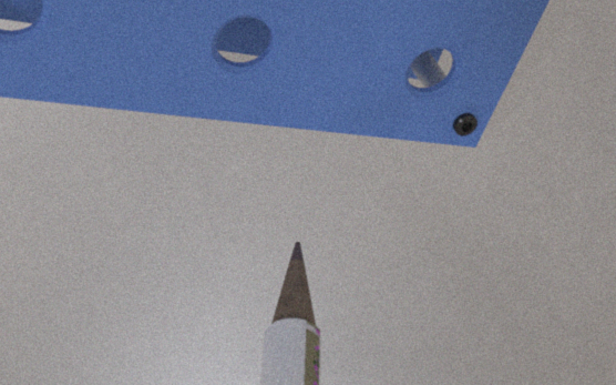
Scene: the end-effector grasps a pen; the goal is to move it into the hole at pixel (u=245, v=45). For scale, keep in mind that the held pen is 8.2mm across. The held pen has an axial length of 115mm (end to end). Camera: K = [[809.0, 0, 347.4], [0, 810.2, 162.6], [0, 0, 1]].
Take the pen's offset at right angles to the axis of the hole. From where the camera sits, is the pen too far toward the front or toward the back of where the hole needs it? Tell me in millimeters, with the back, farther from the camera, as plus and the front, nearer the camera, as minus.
+25 mm
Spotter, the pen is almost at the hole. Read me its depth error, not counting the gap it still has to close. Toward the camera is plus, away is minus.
-25 mm
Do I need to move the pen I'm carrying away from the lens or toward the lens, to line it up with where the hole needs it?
I need to move it toward the lens.
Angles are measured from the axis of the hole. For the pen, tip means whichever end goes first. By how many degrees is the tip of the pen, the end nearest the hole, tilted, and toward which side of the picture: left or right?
16° to the right
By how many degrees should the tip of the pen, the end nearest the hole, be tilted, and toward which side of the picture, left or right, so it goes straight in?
16° to the left
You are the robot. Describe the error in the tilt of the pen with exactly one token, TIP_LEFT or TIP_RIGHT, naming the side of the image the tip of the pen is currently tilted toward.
TIP_RIGHT
